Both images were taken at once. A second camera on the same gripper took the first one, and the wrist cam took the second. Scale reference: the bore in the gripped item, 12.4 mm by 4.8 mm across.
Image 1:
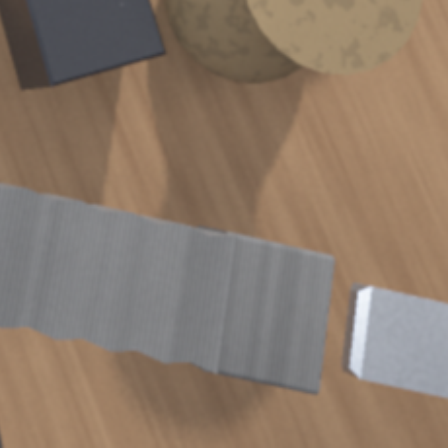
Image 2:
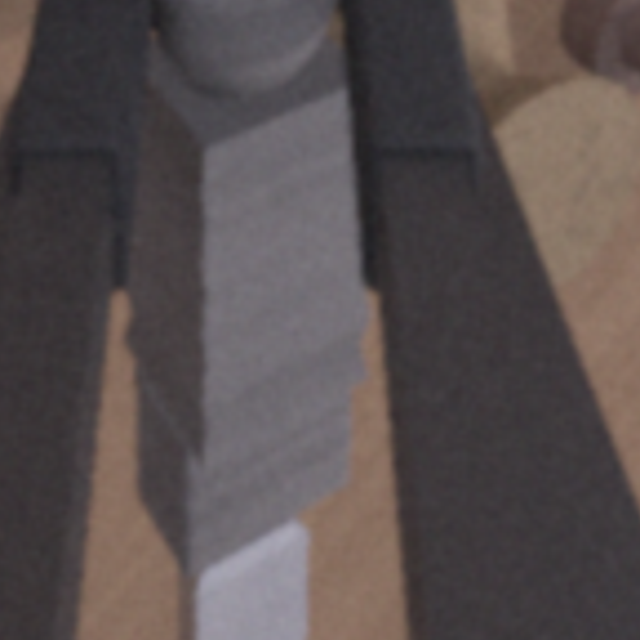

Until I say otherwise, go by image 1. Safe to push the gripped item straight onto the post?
Yes. It's lined up and straight, so guide it straight on.
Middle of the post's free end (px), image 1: (350,327)
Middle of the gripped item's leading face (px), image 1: (308,318)
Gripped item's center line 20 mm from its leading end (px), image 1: (167,287)
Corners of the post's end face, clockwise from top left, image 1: (350,289), (358,292), (349,367), (341,363)
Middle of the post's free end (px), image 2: (242,537)
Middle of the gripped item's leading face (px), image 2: (243,488)
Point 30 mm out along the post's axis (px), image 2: (244,278)
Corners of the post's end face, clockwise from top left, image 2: (191,554), (281,503), (293,520), (202,572)
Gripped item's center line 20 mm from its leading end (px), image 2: (244,315)
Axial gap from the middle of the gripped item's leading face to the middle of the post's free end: 0.60 cm
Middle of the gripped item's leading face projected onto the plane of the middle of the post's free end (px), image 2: (242,537)
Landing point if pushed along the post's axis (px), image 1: (350,327)

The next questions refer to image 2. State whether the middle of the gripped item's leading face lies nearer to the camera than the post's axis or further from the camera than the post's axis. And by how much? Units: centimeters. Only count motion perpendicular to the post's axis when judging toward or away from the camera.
0.00 cm
